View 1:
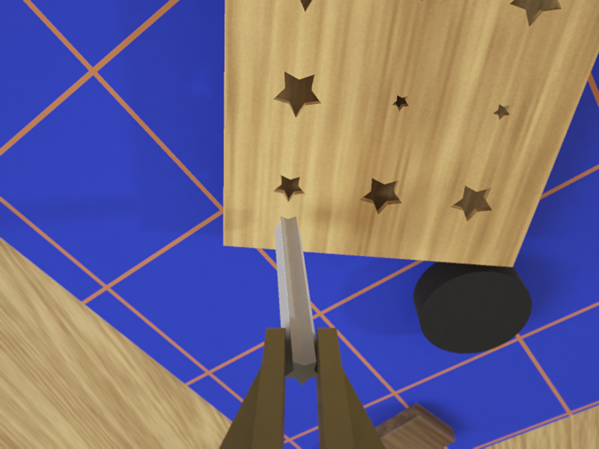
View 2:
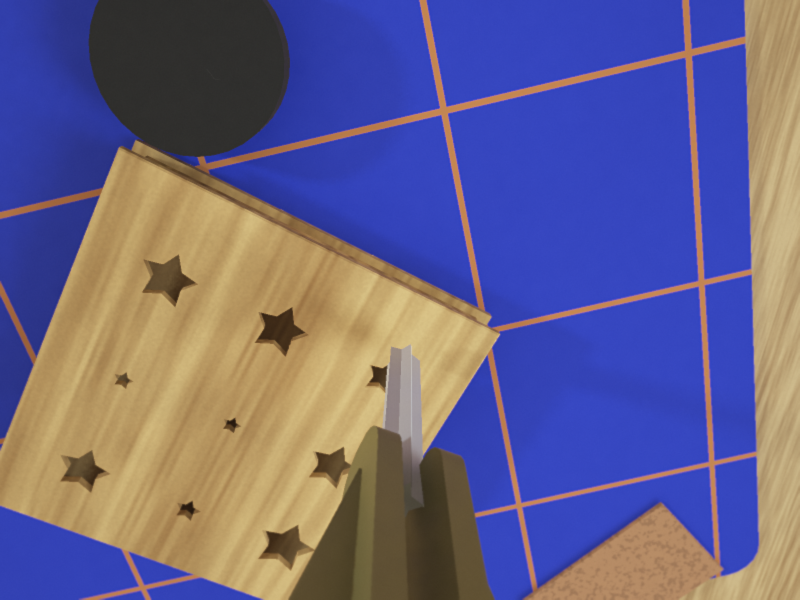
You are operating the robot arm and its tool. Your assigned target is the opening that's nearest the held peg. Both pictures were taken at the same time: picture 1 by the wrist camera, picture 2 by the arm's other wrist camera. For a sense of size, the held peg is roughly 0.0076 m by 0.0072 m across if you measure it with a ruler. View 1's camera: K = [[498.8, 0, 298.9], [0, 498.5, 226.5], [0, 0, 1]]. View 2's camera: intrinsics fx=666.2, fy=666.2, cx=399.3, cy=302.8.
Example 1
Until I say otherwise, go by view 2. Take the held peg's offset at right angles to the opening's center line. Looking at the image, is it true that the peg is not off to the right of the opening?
No
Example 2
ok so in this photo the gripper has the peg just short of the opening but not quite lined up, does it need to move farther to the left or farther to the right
farther to the left
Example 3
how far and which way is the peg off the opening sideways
4.9 mm right
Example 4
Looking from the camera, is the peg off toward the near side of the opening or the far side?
Near side
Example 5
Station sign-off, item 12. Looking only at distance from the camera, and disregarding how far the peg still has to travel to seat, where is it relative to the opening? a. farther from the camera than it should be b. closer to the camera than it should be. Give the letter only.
b
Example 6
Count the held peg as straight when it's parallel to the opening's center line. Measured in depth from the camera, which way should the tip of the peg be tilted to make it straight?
Toward the camera
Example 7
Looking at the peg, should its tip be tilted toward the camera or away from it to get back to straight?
toward
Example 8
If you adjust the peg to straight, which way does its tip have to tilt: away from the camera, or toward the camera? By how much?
Toward the camera, 3 degrees
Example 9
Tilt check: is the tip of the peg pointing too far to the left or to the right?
right
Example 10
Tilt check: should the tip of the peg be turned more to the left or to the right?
left
